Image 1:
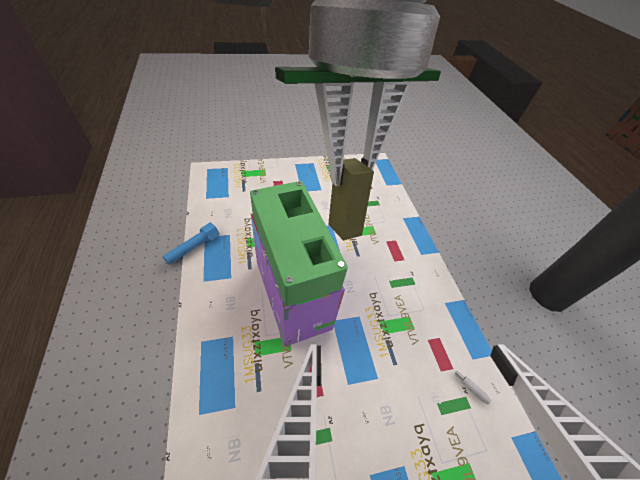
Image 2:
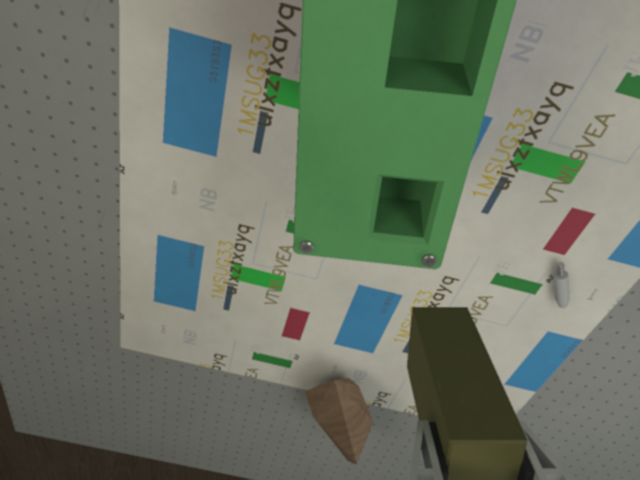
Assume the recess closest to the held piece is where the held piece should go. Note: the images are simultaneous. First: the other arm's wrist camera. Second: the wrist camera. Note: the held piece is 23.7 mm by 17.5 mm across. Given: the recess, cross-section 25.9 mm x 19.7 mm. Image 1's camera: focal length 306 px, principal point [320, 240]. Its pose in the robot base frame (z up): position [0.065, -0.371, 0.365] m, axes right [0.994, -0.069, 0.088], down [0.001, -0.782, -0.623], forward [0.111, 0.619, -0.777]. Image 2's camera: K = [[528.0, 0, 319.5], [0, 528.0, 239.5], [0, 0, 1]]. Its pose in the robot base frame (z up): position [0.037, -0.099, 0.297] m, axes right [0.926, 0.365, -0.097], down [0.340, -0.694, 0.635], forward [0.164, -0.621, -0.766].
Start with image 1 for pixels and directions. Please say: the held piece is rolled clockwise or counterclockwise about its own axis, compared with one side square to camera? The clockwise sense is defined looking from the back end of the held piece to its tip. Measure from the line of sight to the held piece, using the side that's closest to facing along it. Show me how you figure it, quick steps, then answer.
Across its tip, its midline runs from [335, 232] to [353, 228]
Square to the camera, that would run from [334, 229] to [354, 232]
So it's rolled about 36° counterclockwise
So: Counterclockwise
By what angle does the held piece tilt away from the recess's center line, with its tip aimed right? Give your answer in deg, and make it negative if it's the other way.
3
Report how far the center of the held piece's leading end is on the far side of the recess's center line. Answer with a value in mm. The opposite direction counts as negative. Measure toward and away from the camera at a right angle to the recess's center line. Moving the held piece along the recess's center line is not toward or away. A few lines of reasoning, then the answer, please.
Image 1: tip at [344, 230], recess at [318, 250]
Image 2: tip at [435, 336], recess at [403, 211]
Let g be the gap along the axis, d the offset away from image 1's camera, and s the offset to the right in image 1
s ≈ 19.4 mm
In image 1 it looks 18.6 mm out along the axis: 0.6 g + 0.8 d - 0.05 s = 18.6
In image 2 it looks 41.3 mm out along the axis: 0.59 g - 0.59 d + 0.54 s = 41.3
Solving: g = 43.8 mm, d = -8.4 mm
So: -8.4
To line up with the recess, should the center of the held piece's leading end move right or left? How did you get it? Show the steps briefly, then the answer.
Tip at [344, 230], recess at [318, 250]
Gap along the axis ≈ 43.5 mm
Pushed straight in, it lands at [337, 261]
Its miss has a component of 21.1 px right
Scale that way ≈ 1.09 px/mm
Offset = 21.1 / 1.09 = 19.4 mm
So: Left
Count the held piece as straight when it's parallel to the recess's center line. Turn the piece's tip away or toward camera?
away
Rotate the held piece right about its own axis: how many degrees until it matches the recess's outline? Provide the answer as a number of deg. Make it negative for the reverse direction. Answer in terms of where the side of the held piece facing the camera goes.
-4
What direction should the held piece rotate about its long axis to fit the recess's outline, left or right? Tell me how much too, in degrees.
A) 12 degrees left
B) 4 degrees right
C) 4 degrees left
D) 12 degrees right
C
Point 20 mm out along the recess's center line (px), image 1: [320, 236]
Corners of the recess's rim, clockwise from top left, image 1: [303, 242], [322, 237], [333, 258], [313, 264]
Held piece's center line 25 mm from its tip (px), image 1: [348, 203]
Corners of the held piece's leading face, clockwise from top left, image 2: [413, 307], [464, 307], [456, 363], [408, 363]
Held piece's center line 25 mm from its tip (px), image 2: [453, 389]
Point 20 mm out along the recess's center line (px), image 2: [405, 246]
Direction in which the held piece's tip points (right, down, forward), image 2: [0.00, -0.44, 0.90]
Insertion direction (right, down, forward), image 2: [0.10, -0.64, 0.77]
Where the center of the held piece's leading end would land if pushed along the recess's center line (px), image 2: [427, 250]
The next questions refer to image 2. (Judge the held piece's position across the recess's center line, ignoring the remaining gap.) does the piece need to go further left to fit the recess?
yes
